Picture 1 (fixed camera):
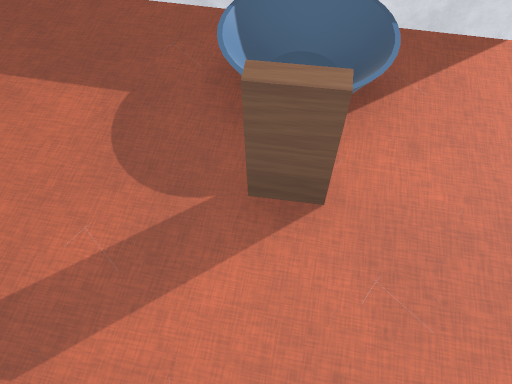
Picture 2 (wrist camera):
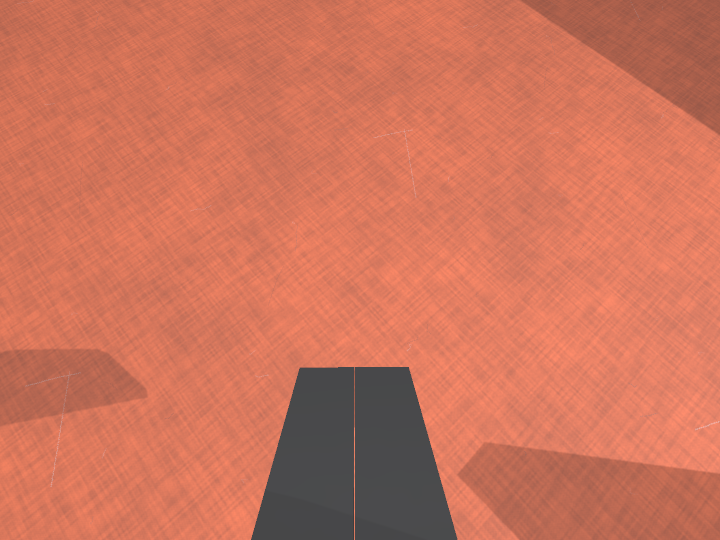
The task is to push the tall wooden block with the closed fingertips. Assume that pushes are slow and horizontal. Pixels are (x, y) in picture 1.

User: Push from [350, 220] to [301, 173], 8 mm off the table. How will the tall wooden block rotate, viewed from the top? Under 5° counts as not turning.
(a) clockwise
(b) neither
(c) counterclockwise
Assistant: c
